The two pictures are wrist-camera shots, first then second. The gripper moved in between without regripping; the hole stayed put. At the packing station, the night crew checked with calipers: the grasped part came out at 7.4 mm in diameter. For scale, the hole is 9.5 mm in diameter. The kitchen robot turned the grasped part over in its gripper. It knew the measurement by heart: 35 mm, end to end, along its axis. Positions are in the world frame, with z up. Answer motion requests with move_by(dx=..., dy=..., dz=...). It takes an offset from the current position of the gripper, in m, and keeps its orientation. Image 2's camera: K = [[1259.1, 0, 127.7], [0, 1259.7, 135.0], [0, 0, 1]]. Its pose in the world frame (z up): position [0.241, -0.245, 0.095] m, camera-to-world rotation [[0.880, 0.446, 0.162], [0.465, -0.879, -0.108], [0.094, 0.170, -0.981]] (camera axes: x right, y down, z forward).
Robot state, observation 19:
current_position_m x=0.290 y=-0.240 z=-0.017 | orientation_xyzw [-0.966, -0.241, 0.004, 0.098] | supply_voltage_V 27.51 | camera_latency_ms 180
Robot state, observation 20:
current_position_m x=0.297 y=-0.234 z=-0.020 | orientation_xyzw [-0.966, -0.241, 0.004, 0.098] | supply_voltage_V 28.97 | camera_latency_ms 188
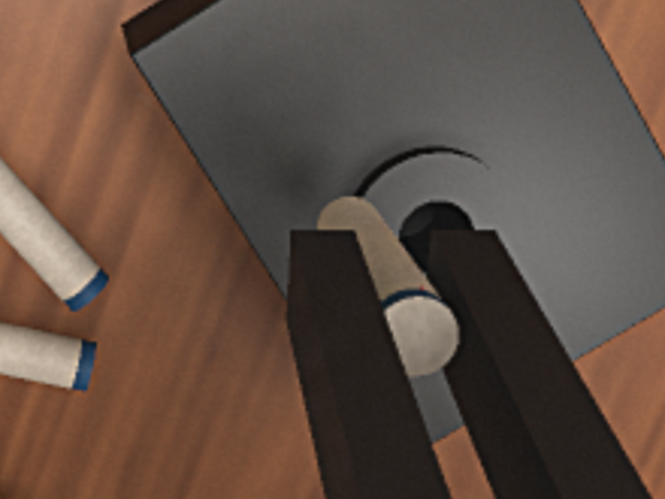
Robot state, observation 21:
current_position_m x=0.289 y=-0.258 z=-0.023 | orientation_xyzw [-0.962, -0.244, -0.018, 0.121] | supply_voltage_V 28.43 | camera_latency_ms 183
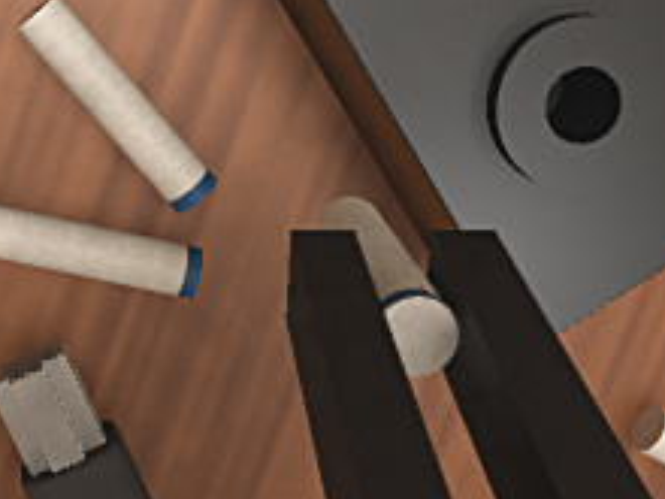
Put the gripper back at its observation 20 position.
move_by(dx=0.008, dy=0.024, dz=0.003)
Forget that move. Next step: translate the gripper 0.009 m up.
move_by(dx=0.000, dy=0.000, dz=0.009)
